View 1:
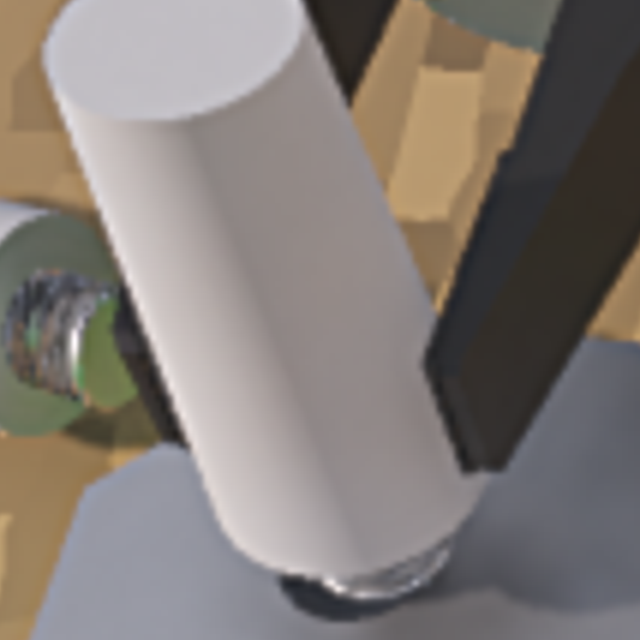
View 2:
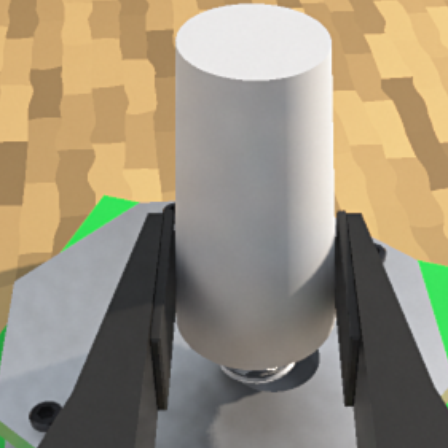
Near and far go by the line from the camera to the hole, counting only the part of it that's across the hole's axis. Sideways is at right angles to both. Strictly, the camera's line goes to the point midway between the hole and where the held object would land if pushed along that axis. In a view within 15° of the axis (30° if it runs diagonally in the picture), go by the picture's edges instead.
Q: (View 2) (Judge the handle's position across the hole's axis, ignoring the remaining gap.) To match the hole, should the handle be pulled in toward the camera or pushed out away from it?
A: Pushed out
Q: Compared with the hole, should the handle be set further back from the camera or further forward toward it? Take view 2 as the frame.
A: Further back
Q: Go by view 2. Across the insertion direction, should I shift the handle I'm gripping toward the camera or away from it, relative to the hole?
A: I should shift it away from the camera.
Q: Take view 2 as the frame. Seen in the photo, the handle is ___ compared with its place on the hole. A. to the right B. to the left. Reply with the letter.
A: B
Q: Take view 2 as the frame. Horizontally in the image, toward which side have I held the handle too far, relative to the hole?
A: The left.
